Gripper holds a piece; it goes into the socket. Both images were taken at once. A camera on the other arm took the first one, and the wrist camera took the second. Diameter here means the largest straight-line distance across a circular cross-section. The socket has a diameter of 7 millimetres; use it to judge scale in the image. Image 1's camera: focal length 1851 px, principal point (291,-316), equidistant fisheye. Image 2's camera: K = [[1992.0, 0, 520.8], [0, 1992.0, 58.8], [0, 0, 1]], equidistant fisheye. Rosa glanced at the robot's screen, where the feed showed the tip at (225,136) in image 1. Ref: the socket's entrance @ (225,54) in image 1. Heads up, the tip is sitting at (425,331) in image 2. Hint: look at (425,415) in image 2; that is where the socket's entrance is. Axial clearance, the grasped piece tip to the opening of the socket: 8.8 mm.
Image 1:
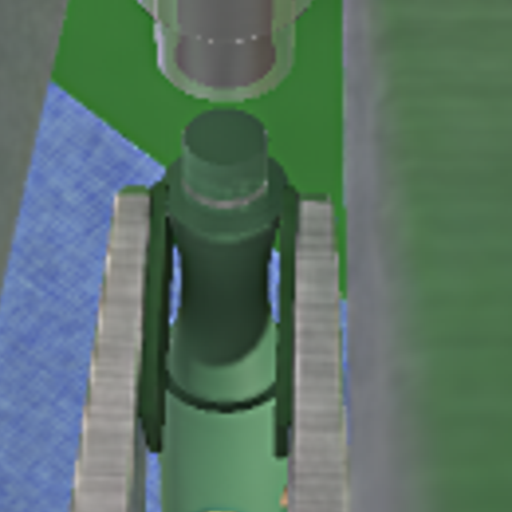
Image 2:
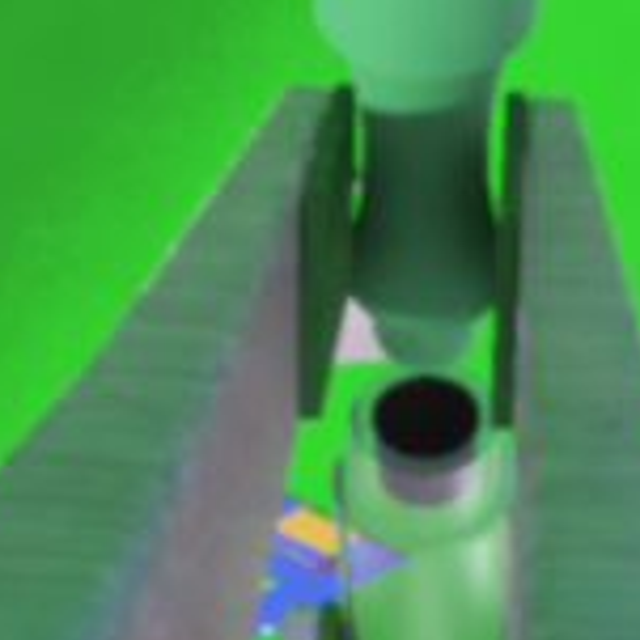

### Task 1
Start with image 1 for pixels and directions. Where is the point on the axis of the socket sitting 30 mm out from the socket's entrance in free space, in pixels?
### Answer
(227,308)
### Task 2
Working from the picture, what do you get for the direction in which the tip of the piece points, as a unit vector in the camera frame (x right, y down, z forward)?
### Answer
[0.03, -0.86, -0.50]
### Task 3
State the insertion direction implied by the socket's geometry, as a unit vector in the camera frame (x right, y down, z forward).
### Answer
[0.02, -0.86, -0.51]
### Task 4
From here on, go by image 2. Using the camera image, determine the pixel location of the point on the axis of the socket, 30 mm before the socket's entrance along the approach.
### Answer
(423,88)
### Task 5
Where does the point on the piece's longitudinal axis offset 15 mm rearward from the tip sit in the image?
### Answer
(425,167)
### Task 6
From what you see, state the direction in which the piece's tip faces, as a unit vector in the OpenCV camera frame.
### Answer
[-0.03, 0.75, 0.66]
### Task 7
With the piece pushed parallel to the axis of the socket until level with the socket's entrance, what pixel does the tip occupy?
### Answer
(426,415)
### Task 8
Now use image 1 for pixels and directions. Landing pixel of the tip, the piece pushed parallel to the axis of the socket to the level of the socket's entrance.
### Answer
(224,54)
